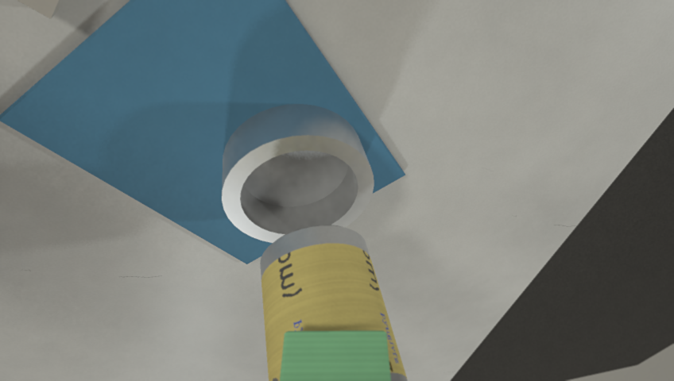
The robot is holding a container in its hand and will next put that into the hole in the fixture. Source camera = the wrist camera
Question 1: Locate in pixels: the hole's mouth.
(300, 197)
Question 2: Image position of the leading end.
(313, 253)
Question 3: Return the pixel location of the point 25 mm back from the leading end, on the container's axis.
(326, 319)
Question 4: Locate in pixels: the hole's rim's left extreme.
(242, 208)
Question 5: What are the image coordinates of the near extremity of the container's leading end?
(308, 226)
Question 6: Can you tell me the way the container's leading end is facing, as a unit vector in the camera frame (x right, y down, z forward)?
[-0.20, -0.74, 0.65]
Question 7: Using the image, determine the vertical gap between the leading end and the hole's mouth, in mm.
14.8 mm
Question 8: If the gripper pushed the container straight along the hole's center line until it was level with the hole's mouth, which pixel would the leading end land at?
(307, 223)
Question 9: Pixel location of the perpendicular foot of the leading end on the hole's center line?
(306, 228)
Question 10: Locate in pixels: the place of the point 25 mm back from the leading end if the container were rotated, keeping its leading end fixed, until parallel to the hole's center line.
(326, 317)
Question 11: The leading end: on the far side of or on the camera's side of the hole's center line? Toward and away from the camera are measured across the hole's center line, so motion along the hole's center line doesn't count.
Far side
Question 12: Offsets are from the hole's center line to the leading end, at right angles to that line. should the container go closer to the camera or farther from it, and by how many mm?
closer to the camera, 15.3 mm
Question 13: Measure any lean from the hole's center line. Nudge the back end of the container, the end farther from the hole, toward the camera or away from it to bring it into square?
Toward the camera
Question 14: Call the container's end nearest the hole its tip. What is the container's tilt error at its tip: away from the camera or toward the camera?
The tip is off by 3° toward the camera.
